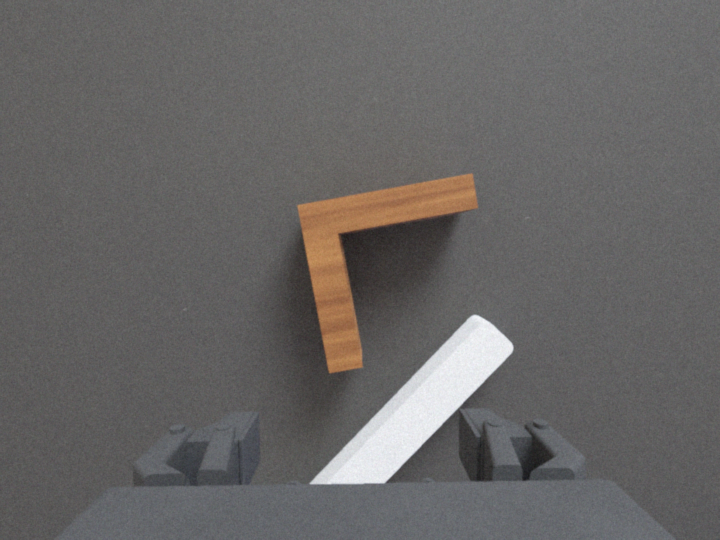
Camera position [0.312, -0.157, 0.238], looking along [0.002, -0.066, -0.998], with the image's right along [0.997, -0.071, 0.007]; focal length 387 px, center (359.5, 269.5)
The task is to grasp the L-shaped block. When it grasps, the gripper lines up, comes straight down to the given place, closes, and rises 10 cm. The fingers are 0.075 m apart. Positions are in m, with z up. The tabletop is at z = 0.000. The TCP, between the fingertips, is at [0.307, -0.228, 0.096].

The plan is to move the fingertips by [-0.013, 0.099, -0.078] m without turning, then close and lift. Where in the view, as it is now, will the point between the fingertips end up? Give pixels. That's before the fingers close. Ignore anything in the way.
[322, 196]

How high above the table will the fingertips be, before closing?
0.018 m

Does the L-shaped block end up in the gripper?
No.
